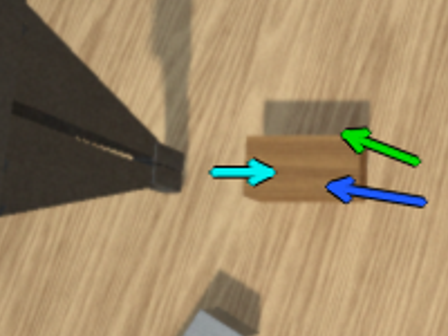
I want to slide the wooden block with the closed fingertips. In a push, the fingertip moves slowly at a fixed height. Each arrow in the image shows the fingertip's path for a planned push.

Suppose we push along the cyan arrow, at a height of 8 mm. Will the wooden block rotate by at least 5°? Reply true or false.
false
